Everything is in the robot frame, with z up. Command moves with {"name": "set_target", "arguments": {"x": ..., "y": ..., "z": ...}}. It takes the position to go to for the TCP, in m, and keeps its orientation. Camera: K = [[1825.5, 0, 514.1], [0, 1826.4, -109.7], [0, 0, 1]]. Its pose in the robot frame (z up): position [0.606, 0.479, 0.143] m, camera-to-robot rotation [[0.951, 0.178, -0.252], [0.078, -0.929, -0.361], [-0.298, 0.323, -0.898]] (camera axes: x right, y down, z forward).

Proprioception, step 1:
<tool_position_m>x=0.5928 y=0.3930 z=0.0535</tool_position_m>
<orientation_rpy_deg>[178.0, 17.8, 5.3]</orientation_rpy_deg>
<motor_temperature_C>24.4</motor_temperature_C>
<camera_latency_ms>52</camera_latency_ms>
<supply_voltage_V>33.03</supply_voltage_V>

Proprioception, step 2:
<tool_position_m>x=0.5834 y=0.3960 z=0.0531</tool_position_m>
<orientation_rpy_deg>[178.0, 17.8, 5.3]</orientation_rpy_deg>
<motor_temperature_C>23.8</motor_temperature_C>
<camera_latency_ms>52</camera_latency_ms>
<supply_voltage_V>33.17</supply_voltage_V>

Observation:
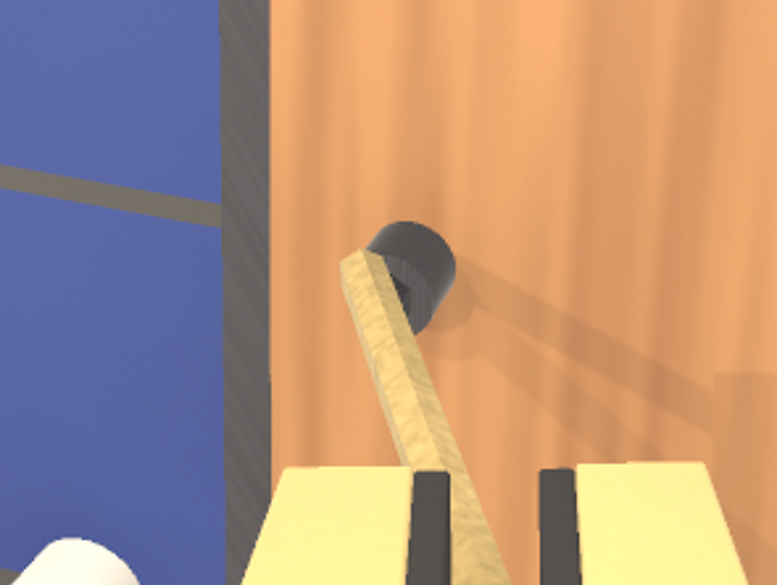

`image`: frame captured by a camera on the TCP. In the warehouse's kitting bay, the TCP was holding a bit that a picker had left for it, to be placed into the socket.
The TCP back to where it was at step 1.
{"name": "set_target", "arguments": {"x": 0.5928, "y": 0.3930, "z": 0.0535}}

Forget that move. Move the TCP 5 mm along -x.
{"name": "set_target", "arguments": {"x": 0.5784, "y": 0.3960, "z": 0.0531}}

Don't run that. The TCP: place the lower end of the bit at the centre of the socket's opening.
{"name": "set_target", "arguments": {"x": 0.5848, "y": 0.3912, "z": 0.0493}}
